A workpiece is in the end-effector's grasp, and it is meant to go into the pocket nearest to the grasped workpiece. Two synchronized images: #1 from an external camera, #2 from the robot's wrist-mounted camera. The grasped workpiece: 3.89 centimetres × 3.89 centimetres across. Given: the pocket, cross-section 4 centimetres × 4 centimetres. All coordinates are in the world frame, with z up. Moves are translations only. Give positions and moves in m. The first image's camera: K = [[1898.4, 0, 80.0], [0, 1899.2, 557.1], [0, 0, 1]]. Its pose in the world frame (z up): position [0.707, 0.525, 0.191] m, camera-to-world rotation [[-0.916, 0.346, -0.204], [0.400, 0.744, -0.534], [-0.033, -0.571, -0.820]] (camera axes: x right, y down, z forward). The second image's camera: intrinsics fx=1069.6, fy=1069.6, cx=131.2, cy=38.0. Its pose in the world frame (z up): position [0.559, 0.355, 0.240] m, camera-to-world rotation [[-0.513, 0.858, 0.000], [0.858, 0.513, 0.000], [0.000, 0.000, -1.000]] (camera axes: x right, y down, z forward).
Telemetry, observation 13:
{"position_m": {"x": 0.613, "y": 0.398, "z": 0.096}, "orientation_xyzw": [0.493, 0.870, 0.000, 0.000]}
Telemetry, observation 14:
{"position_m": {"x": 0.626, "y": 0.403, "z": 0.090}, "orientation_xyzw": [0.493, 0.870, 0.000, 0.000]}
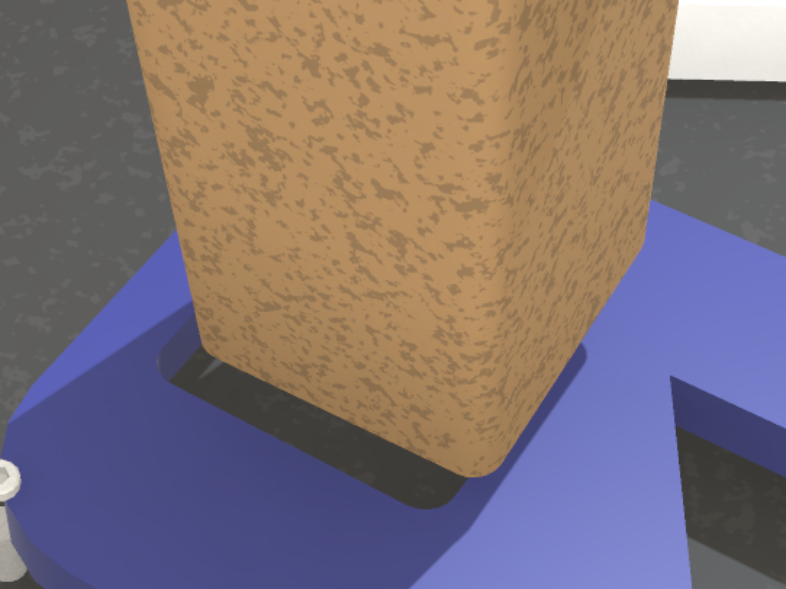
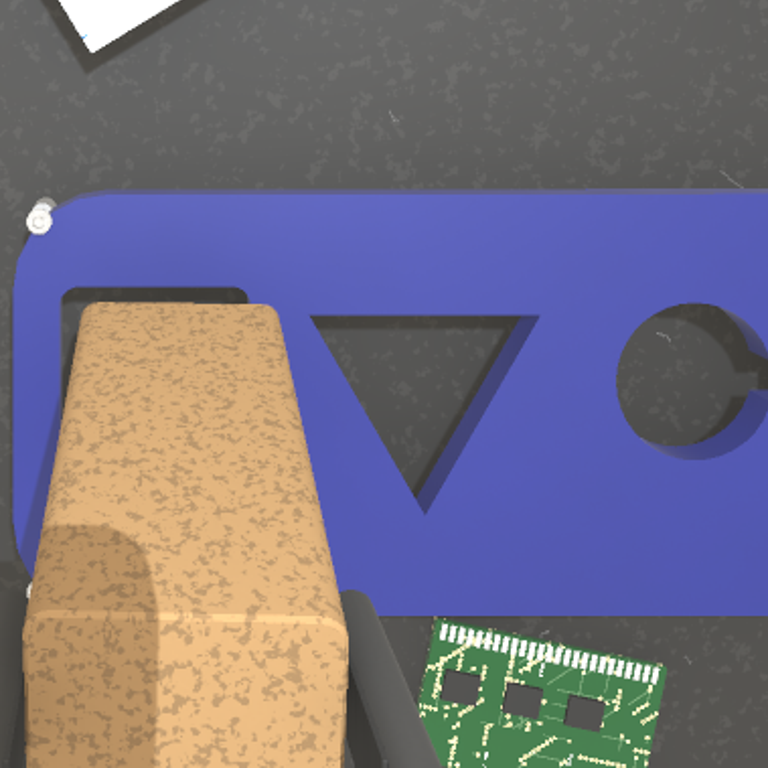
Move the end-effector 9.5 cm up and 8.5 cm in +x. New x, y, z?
{"x": 0.711, "y": 0.403, "z": 0.185}
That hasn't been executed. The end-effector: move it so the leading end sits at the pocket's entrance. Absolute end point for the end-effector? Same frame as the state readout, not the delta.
{"x": 0.629, "y": 0.400, "z": 0.080}
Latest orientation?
[0.493, 0.870, 0.000, 0.000]
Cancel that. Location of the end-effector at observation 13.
{"x": 0.613, "y": 0.398, "z": 0.096}
